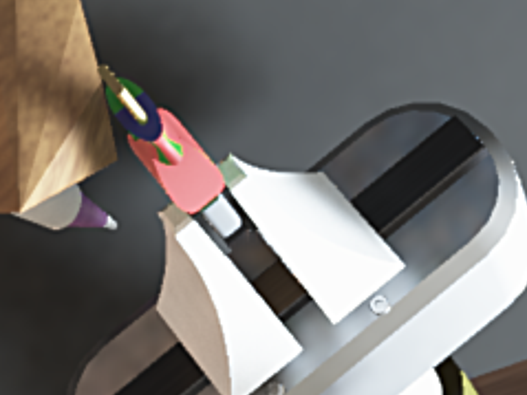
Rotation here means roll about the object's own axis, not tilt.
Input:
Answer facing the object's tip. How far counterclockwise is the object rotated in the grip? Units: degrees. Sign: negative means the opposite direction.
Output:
0
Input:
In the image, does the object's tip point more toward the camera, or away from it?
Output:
Toward
